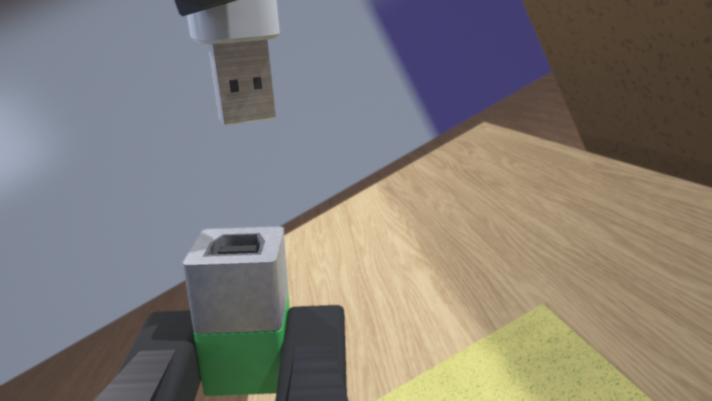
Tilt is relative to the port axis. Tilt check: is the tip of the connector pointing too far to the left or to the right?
right

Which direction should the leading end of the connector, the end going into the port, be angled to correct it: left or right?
left

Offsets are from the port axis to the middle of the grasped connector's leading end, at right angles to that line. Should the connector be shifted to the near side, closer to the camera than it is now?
No

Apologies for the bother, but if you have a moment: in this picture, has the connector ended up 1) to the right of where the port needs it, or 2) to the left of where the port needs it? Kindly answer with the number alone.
1

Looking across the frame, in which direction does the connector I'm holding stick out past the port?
To the right.
